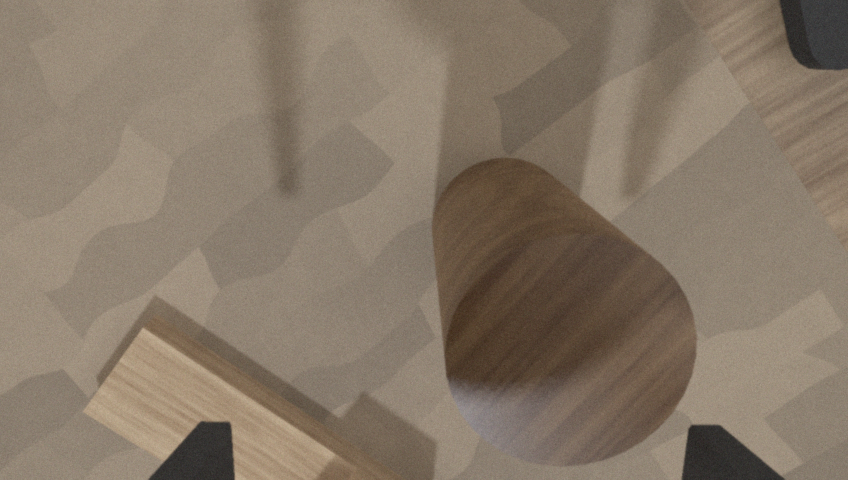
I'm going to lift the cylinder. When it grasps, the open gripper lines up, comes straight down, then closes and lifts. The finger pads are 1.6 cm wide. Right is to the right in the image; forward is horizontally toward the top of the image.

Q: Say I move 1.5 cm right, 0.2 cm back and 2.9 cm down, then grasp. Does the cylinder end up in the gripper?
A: No.

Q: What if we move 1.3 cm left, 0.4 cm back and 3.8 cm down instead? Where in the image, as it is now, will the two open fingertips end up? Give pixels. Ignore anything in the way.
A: (222, 381) and (574, 384)

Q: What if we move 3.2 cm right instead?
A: (392, 450) and (840, 453)

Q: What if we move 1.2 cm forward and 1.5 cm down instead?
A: (247, 366) and (663, 369)
